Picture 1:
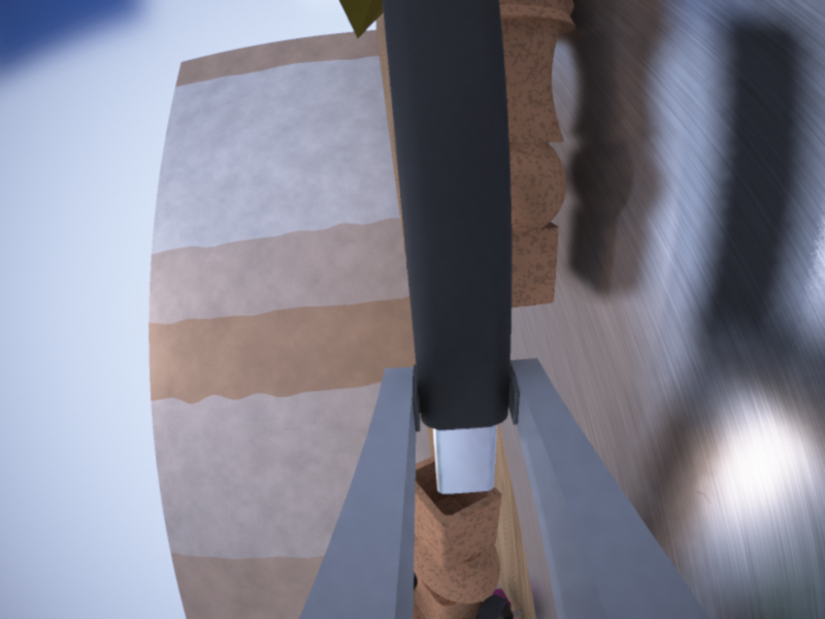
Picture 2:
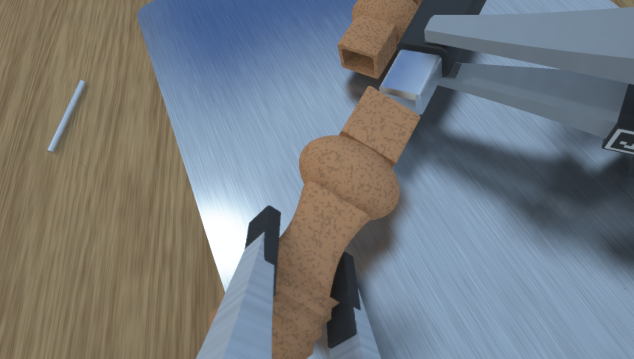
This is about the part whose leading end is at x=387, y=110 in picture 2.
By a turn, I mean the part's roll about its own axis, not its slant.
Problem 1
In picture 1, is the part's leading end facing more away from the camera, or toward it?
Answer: Toward

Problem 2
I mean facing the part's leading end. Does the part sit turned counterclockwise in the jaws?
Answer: No

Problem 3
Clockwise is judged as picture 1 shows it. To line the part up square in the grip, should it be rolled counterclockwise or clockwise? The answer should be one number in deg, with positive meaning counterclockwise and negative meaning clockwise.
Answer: +25

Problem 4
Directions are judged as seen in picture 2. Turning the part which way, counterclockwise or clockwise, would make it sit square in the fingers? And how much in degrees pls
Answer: Clockwise, 25°

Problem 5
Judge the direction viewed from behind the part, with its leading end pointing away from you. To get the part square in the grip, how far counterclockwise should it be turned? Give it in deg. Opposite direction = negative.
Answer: -25
